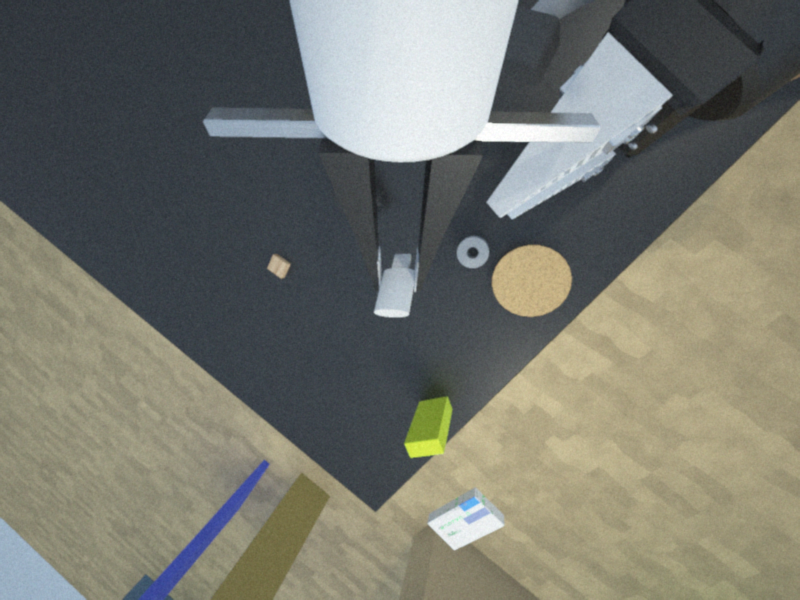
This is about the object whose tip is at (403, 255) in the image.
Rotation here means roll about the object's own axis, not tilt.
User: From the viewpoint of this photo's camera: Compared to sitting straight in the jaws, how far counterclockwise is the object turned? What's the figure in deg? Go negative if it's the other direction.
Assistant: +16
